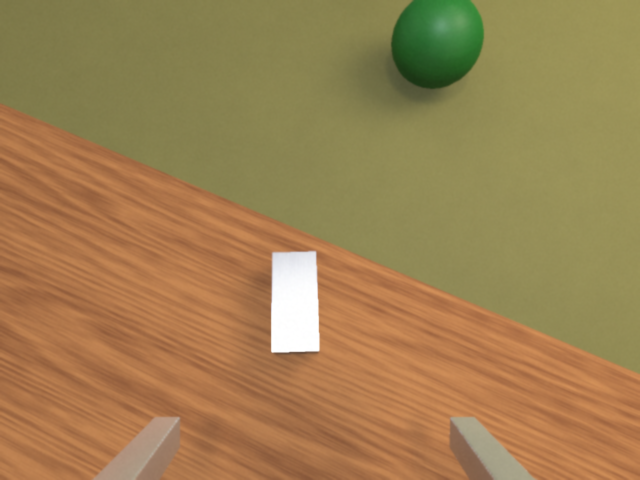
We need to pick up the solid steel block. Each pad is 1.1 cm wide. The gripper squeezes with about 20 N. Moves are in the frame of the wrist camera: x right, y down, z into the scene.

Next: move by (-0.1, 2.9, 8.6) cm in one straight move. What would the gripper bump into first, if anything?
The table

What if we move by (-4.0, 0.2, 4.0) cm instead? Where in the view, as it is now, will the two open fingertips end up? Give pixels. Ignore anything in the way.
(117, 393) and (327, 393)

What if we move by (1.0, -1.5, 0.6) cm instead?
(213, 381) and (472, 382)

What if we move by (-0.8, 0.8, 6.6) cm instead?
(208, 388) and (392, 388)
